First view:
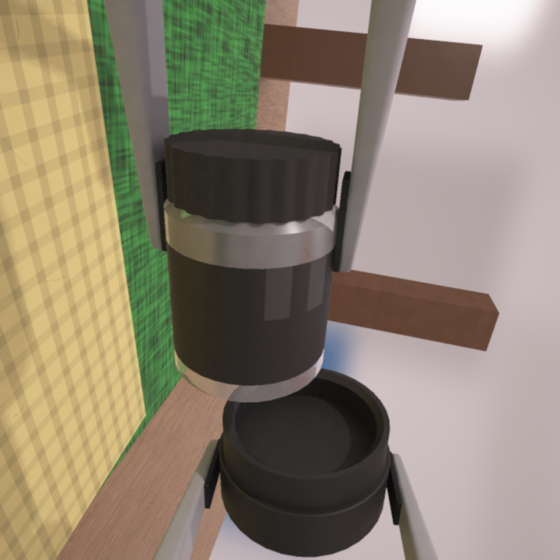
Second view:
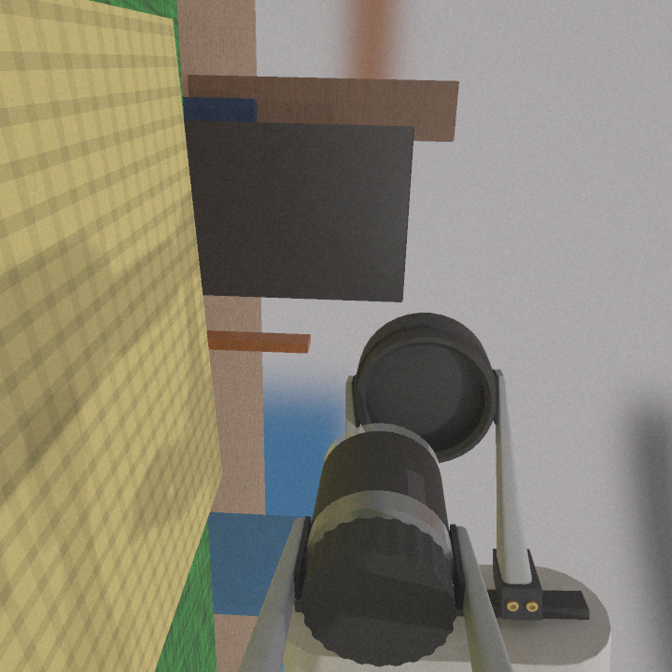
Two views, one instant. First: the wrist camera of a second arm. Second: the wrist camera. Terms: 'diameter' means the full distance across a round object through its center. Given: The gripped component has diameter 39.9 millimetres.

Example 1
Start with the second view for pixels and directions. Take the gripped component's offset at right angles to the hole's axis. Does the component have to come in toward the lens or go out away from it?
in

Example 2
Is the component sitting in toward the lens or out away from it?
out

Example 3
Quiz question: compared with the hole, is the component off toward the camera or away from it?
Away from it

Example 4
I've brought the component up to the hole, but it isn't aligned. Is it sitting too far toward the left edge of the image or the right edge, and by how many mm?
The left edge, 15 mm

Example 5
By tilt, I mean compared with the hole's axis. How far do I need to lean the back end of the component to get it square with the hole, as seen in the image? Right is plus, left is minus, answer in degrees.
-2°

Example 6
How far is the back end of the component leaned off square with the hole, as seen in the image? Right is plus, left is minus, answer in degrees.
2°

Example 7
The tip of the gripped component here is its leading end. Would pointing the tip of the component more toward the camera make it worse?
Yes

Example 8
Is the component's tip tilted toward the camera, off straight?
Yes.

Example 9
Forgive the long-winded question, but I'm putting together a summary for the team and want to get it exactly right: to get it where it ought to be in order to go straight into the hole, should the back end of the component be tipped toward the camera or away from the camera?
Toward
